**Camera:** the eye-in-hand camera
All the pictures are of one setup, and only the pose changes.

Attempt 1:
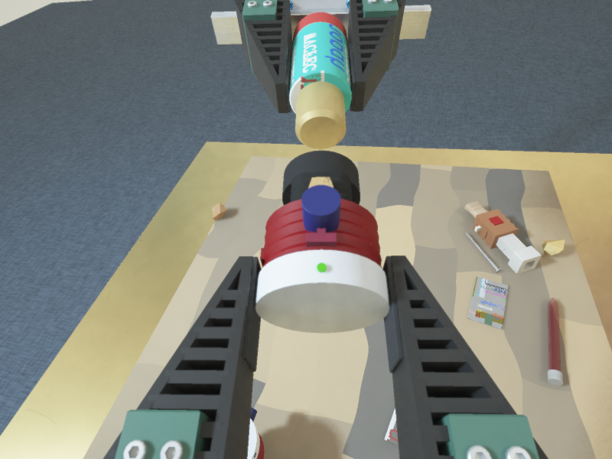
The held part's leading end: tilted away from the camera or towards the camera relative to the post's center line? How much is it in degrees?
0°
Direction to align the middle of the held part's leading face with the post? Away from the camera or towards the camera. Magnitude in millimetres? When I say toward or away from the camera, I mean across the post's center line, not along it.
0.0 mm
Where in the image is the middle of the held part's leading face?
(320, 177)
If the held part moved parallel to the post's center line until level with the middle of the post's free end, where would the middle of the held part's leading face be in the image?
(320, 133)

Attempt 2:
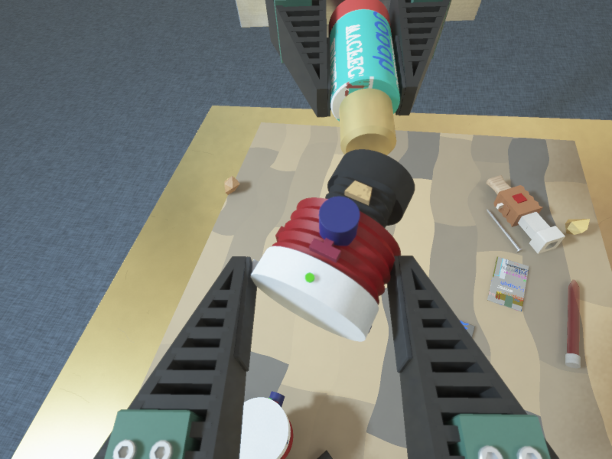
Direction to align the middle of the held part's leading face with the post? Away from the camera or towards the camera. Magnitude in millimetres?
away, 2.6 mm
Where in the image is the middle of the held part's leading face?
(376, 177)
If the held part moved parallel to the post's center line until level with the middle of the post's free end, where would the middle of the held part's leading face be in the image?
(373, 143)

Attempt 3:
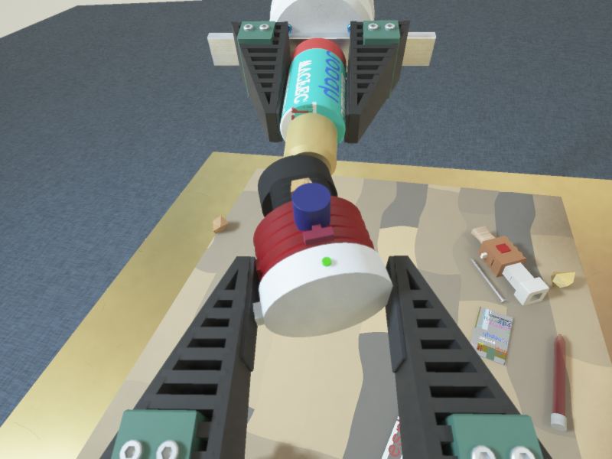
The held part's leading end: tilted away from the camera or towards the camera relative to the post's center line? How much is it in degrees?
away, 4°
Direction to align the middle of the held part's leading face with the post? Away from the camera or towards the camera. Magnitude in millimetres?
towards, 0.7 mm
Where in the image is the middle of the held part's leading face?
(294, 183)
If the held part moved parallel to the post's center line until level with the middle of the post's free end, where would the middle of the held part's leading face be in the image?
(296, 168)

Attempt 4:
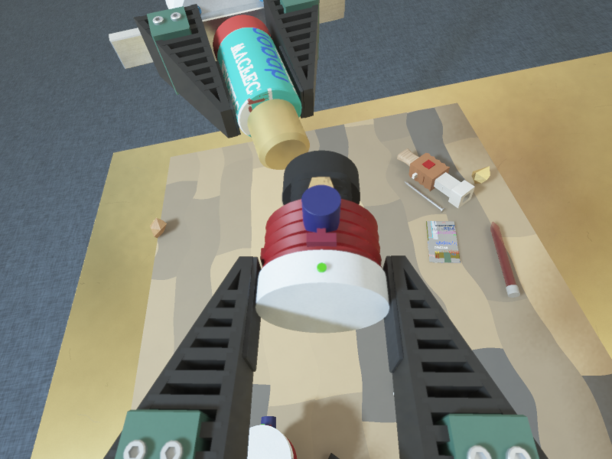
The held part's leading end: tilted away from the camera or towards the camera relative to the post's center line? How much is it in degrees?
away, 11°
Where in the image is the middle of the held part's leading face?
(320, 177)
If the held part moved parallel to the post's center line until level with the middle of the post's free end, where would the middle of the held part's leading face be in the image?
(307, 147)

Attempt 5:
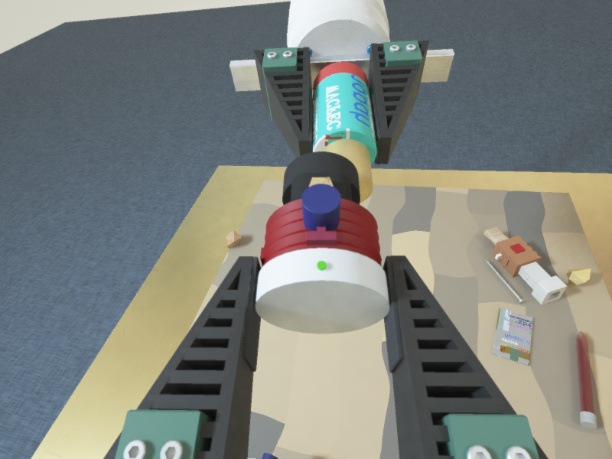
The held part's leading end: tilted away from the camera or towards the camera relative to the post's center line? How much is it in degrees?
0°
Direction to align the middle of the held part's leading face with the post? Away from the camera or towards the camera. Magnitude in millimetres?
away, 10.7 mm
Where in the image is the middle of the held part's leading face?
(321, 178)
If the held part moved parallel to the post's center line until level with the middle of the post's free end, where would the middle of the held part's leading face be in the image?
(321, 176)

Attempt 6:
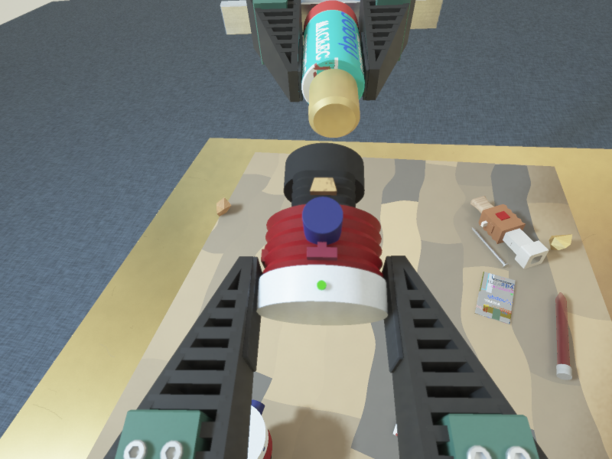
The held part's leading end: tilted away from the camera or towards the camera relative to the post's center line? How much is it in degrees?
towards, 10°
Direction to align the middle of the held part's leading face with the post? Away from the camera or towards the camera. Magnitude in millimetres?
away, 3.3 mm
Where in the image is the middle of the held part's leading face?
(324, 166)
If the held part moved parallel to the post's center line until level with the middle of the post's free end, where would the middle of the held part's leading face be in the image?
(323, 115)

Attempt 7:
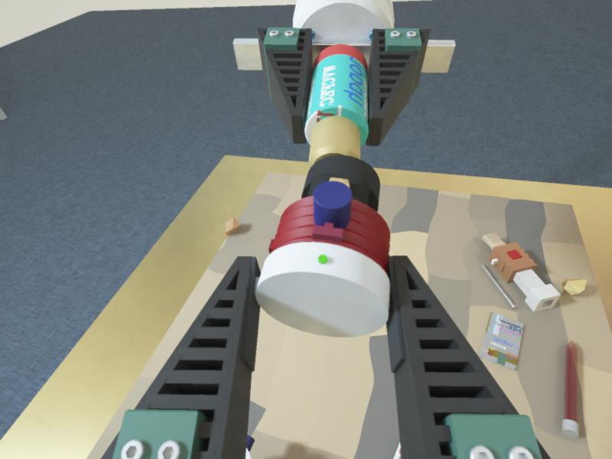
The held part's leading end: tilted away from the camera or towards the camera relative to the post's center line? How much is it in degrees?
away, 3°
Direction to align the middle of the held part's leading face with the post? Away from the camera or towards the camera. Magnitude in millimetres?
away, 2.7 mm
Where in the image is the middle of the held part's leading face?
(342, 183)
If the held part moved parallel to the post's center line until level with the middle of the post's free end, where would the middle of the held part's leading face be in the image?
(343, 164)

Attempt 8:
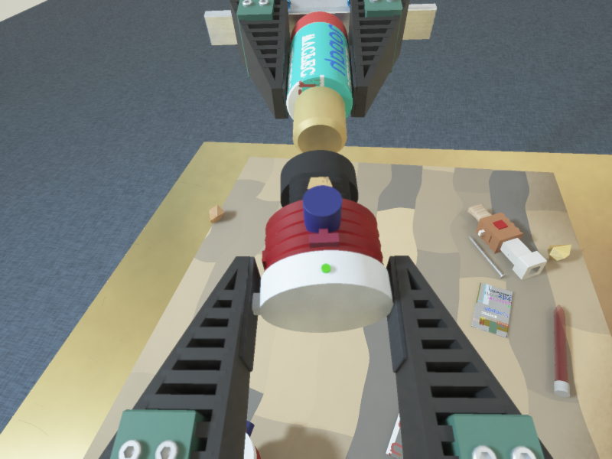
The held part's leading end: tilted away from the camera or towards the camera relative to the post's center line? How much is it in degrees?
0°
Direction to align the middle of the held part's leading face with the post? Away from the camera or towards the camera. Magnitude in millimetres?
towards, 4.3 mm
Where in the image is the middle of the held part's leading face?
(317, 176)
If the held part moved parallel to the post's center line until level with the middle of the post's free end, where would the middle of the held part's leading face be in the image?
(317, 150)
